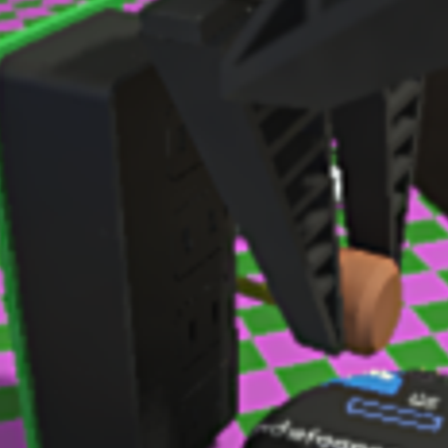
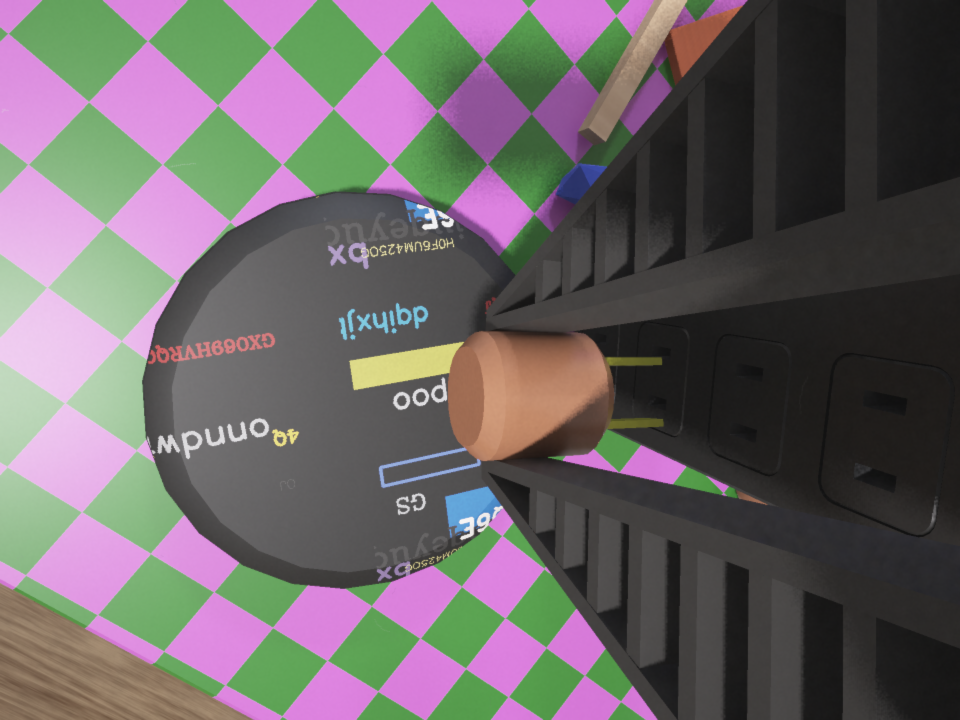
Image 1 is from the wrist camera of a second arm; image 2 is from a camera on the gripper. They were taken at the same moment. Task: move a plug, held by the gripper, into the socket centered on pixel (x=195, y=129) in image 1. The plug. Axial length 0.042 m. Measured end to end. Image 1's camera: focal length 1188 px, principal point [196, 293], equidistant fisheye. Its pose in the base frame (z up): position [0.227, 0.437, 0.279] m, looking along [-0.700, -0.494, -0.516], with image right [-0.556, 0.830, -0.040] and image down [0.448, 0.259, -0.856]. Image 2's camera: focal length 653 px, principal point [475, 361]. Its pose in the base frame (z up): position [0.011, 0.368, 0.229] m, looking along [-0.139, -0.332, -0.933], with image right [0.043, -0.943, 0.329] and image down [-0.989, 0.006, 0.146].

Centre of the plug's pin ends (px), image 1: [250, 271]
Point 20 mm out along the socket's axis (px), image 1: [259, 144]
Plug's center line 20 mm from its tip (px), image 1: [313, 290]
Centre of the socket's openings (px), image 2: [879, 440]
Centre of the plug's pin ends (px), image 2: [655, 391]
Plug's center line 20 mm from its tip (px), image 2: [570, 393]
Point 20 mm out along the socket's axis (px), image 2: [783, 446]
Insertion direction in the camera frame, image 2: [0.94, -0.01, 0.33]
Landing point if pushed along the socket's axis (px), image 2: [720, 390]
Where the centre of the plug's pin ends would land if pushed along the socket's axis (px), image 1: [198, 256]
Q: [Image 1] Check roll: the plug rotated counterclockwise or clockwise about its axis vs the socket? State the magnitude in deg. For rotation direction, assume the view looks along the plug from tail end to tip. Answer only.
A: Counterclockwise, 10.4°
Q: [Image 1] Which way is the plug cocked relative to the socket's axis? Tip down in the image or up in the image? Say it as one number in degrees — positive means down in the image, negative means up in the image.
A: -0.1
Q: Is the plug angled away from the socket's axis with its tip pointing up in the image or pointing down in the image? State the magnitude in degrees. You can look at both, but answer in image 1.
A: Up, 0.1°
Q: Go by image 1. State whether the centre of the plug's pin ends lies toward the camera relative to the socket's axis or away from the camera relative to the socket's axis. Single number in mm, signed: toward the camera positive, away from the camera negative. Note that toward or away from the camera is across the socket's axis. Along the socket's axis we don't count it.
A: -18.9
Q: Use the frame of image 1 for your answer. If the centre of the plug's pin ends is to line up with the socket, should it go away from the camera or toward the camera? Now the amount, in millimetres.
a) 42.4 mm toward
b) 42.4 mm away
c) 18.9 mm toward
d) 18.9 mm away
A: c
